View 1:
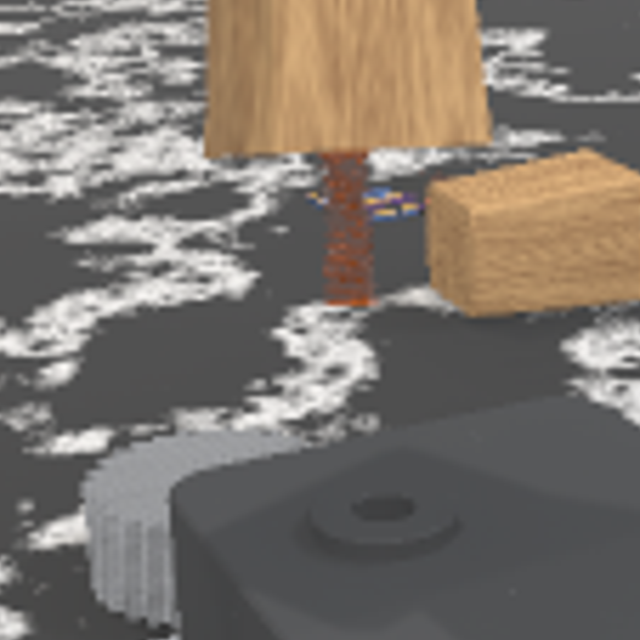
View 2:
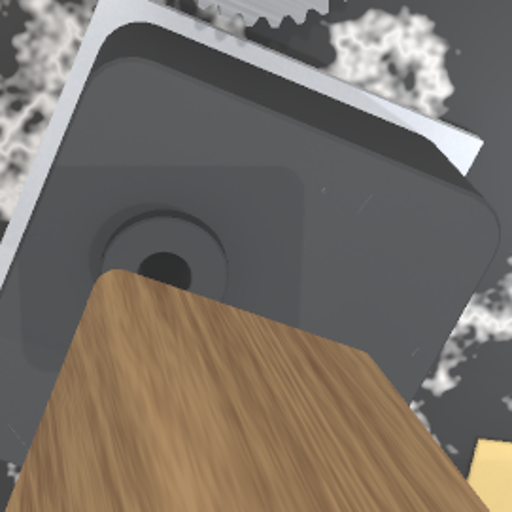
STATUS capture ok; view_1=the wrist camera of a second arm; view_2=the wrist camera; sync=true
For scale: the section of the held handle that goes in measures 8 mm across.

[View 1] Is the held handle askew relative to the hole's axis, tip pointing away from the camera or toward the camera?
Toward

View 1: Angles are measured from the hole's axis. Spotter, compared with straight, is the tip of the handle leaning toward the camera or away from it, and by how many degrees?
Toward the camera, 15°

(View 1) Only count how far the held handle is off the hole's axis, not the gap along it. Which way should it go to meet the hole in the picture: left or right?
Right

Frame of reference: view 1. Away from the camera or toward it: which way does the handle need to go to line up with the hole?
toward

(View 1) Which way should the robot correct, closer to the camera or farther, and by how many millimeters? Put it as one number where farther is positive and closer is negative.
-2.9 mm
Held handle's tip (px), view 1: [351, 304]
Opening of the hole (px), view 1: [383, 507]
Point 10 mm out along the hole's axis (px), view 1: [380, 444]
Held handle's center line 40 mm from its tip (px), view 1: [338, 25]
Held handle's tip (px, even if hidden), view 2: [157, 366]
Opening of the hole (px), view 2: [163, 277]
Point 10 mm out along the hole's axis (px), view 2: [162, 309]
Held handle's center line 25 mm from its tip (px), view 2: [196, 474]
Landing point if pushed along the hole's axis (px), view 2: [162, 254]
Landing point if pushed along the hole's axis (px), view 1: [360, 499]
